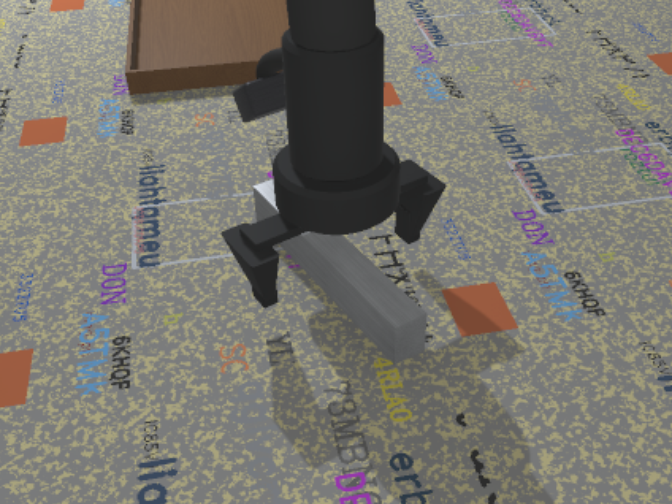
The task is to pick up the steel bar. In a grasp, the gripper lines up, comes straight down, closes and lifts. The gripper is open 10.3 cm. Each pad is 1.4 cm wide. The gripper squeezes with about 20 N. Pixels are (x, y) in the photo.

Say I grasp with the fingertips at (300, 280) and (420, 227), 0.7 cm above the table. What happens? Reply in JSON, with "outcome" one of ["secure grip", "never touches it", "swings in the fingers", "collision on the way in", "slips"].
{"outcome": "secure grip"}
